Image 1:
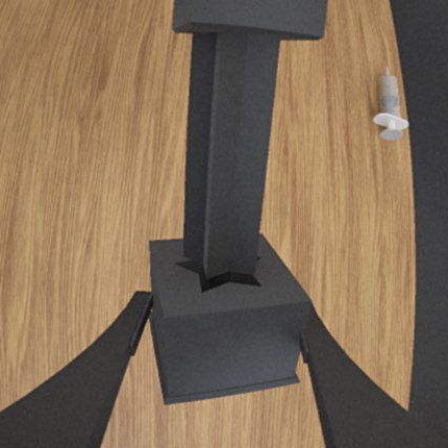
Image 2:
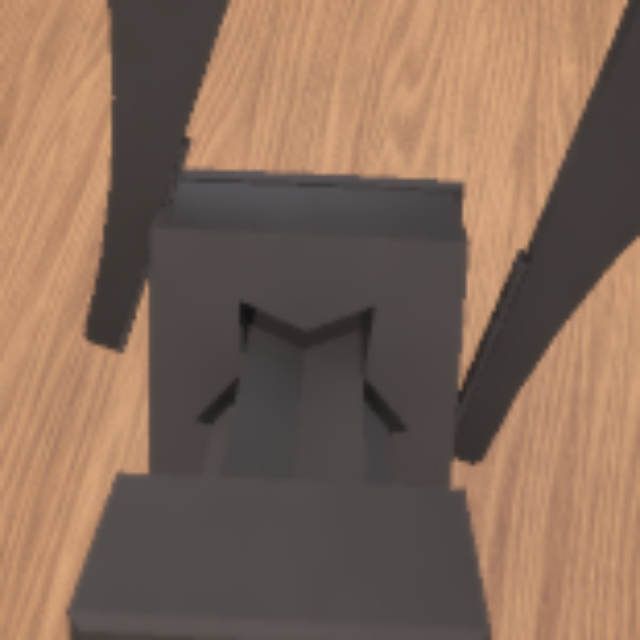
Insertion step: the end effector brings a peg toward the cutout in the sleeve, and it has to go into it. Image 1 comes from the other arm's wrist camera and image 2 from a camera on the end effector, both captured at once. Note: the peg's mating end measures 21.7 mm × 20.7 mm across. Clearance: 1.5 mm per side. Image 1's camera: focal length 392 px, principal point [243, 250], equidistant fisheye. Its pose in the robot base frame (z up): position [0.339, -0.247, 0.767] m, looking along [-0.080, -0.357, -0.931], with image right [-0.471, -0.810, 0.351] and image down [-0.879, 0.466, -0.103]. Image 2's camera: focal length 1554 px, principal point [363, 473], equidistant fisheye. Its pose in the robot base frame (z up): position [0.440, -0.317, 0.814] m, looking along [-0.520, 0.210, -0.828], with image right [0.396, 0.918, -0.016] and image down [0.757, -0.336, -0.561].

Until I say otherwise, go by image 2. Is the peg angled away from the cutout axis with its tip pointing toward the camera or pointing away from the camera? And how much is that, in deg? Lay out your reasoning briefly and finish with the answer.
If it were straight, the peg would be seen about 19° from end-on
It's seen about 19° from end-on
Its tail end leans 19 - 19 = 0°
=> 0 deg
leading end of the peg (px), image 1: [222, 259]
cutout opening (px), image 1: [222, 267]
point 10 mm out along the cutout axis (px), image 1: [224, 236]
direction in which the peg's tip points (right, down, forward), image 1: [-0.08, 0.88, 0.47]
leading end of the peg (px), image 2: [302, 398]
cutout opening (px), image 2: [303, 392]
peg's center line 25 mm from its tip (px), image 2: [296, 475]
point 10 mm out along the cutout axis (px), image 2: [300, 419]
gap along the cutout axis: 2.6 mm
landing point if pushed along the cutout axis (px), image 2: [303, 392]
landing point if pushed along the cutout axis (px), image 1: [222, 267]
